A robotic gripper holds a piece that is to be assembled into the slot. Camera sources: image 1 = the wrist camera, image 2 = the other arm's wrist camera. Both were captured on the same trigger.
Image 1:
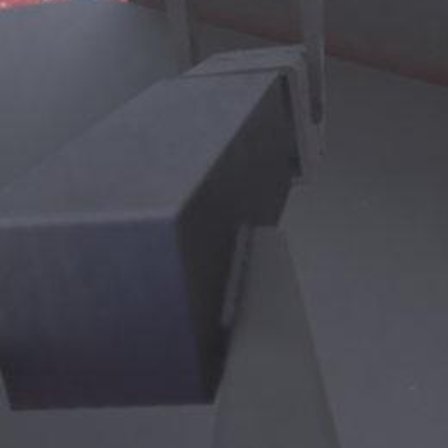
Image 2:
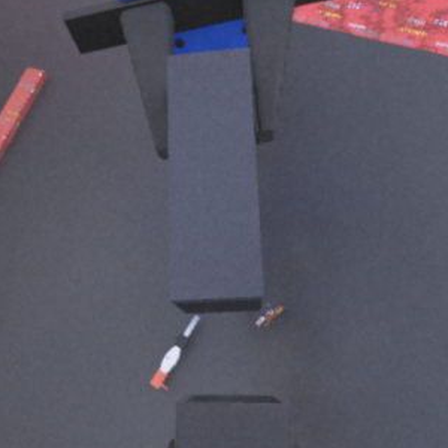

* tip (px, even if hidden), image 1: x=228, y=133
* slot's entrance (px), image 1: x=244, y=131
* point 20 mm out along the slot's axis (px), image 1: x=227, y=152
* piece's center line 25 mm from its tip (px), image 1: x=203, y=166
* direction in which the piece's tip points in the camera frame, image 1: [0.06, -0.35, 0.94]
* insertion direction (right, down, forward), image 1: [0.09, -0.34, 0.94]
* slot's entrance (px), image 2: x=232, y=398
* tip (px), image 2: x=219, y=307
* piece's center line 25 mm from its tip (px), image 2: x=217, y=235
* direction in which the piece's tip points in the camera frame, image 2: [0.03, 0.98, -0.21]
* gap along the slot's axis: 30 mm
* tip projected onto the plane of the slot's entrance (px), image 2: x=220, y=400
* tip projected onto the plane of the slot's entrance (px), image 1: x=253, y=104
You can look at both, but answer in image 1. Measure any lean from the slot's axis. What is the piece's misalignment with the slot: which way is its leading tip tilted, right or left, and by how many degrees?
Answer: Left, 2 degrees
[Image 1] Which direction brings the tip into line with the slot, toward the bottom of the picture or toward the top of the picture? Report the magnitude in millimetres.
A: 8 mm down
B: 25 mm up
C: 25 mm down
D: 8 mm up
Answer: A
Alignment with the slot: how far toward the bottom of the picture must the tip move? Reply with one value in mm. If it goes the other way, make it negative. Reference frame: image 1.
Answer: +8
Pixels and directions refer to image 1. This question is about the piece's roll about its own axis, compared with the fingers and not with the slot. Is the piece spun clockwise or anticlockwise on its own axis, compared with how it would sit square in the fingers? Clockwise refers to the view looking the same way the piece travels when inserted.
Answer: anticlockwise
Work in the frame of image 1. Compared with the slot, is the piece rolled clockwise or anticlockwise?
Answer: clockwise
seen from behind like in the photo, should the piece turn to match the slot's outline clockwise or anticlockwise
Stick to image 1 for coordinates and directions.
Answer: anticlockwise
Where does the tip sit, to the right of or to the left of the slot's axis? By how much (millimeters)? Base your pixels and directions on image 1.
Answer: 3 mm right
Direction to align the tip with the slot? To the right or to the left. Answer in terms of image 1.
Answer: left
